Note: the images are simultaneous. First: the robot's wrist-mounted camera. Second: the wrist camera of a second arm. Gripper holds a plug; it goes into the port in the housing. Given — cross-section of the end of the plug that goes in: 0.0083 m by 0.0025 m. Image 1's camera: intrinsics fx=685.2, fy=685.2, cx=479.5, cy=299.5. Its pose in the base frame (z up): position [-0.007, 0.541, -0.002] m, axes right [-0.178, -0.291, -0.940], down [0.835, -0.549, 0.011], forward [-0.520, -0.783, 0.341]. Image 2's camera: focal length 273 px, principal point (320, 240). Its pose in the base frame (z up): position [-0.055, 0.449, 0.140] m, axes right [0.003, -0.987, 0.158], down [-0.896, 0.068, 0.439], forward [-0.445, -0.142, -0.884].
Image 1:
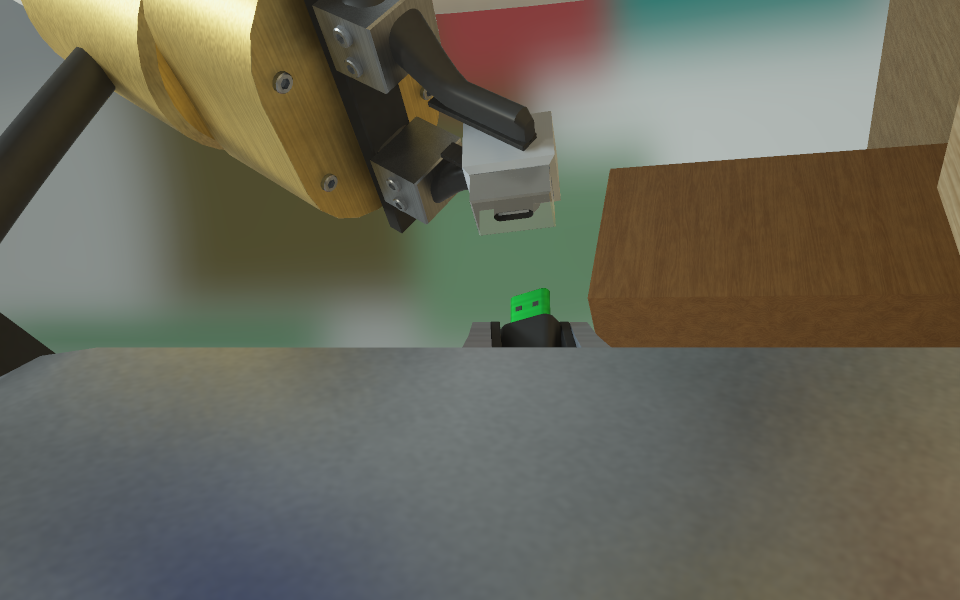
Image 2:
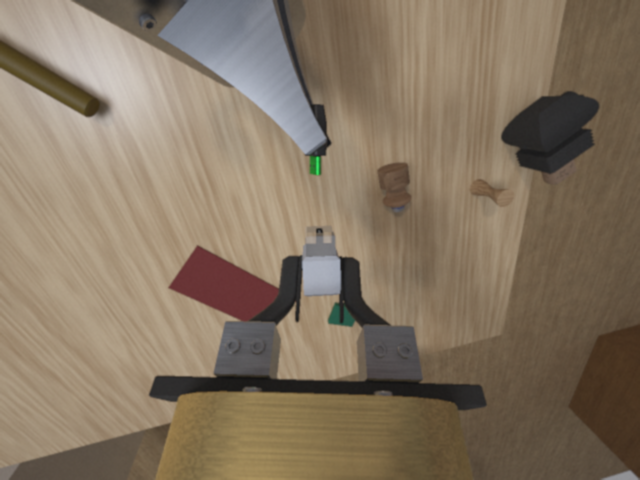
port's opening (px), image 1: (513, 215)
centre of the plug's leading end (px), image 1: (530, 294)
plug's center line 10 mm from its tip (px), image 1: (530, 339)
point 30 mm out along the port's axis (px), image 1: (517, 333)
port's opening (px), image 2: (319, 230)
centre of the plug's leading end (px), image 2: (315, 174)
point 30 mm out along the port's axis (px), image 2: (317, 152)
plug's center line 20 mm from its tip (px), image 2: (315, 119)
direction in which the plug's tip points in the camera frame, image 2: [-0.01, 0.95, 0.31]
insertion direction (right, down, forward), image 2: [0.03, 0.96, 0.28]
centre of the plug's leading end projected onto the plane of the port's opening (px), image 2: (316, 228)
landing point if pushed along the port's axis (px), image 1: (526, 210)
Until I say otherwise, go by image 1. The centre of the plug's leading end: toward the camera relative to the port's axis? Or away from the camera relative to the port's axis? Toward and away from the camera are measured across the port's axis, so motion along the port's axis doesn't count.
toward
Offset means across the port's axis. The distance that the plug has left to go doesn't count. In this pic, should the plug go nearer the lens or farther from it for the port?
Farther
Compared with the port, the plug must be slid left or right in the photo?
Left
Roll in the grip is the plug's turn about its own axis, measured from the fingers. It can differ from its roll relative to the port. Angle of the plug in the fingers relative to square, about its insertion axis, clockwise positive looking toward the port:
-32°
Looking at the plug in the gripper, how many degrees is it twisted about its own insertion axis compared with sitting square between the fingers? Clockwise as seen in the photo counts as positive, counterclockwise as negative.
-32°
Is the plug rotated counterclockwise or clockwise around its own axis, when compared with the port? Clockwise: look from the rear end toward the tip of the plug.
counterclockwise
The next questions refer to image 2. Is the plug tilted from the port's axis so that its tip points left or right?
left
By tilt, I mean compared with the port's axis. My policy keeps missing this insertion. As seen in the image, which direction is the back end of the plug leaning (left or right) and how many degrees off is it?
Right, 2 degrees
